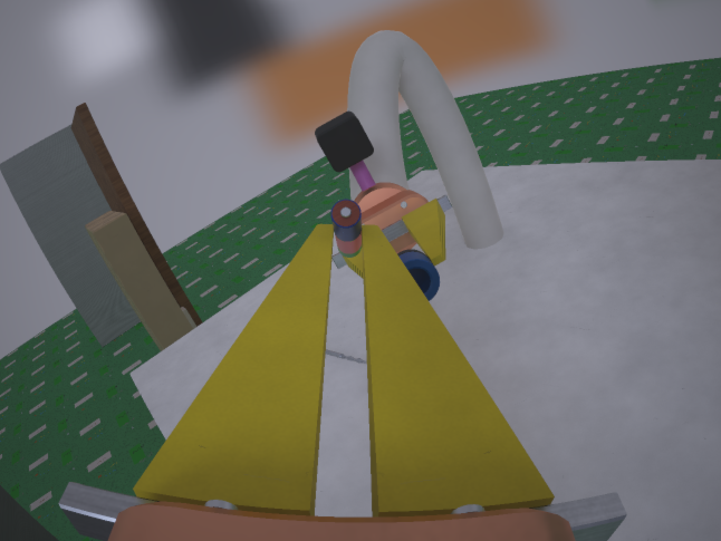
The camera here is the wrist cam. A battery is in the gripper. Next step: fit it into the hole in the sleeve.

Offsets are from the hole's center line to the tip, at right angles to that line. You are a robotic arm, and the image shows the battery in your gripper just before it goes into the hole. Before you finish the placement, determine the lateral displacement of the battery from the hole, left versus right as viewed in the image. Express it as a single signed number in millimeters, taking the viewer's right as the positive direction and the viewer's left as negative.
-29.9 mm
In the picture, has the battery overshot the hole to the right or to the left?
It has overshot to the left.
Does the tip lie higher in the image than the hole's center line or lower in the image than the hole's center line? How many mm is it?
17.3 mm higher
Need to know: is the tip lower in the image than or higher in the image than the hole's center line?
higher
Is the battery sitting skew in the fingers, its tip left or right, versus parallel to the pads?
right
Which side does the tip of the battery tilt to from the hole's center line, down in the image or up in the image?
down
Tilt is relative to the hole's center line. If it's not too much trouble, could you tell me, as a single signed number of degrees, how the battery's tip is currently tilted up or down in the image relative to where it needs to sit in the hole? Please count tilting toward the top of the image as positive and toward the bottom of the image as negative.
-25°
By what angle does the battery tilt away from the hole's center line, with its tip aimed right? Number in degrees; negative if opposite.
1
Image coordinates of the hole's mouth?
(416,282)
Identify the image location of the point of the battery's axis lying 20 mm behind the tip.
(348,233)
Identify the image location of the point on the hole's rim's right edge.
(430,282)
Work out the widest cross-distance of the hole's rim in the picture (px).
29
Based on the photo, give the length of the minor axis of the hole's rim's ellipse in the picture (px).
28
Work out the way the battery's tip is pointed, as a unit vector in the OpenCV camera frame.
[0.05, 0.31, 0.95]
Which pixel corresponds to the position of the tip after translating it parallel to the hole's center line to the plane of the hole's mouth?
(349,244)
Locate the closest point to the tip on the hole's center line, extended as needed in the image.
(417,284)
